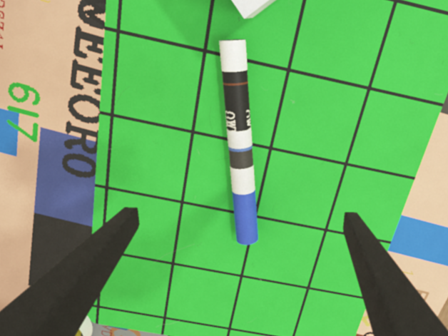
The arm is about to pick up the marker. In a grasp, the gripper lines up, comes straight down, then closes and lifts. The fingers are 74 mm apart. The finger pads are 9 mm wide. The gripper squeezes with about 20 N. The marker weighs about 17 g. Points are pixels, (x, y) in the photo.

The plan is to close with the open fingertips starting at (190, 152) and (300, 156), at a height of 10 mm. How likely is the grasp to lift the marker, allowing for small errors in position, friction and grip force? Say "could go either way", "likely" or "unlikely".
could go either way
